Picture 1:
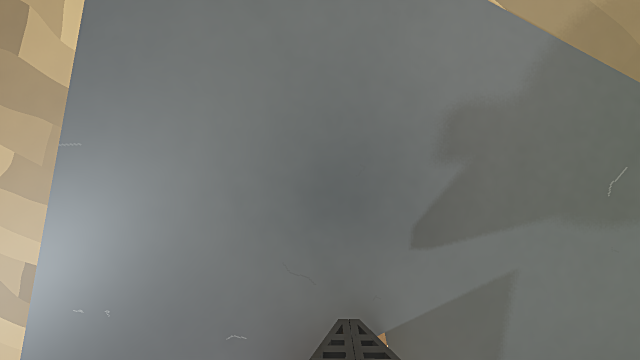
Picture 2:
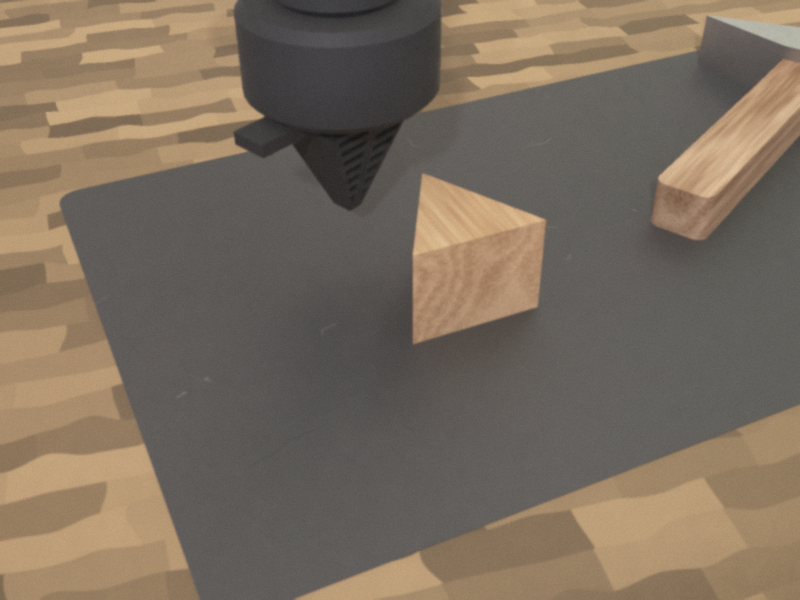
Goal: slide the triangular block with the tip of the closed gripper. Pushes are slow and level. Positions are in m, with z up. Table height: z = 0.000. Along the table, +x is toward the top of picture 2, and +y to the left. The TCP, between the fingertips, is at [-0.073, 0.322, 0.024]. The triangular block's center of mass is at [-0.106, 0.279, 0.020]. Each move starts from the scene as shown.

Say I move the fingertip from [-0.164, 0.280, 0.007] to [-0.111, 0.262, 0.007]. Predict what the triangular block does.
It slides, and turns counterclockwise by about 25° (seen from above).

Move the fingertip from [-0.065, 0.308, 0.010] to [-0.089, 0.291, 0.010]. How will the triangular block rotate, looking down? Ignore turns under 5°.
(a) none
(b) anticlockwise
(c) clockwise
c

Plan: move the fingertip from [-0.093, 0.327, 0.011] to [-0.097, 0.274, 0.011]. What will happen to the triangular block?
It slides, and turns clockwise by about 40° (seen from above).

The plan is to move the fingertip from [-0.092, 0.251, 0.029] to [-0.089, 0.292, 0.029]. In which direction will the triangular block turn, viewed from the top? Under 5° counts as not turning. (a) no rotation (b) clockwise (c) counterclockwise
c

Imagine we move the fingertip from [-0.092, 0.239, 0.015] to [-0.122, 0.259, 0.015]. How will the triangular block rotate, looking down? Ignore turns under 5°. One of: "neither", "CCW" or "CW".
CW

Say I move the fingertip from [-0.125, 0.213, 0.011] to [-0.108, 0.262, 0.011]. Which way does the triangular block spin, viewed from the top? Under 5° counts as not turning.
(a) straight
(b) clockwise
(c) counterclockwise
c

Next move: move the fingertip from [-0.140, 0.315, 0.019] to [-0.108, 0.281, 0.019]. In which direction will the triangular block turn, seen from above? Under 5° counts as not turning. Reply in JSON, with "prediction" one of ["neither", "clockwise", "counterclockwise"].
{"prediction": "counterclockwise"}

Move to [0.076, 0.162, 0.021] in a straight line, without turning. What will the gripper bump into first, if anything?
Nothing

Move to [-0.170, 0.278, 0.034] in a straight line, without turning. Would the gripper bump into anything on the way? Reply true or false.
true

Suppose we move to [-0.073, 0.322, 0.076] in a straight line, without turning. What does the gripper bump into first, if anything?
Nothing

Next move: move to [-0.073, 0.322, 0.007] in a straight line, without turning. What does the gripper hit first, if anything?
Nothing
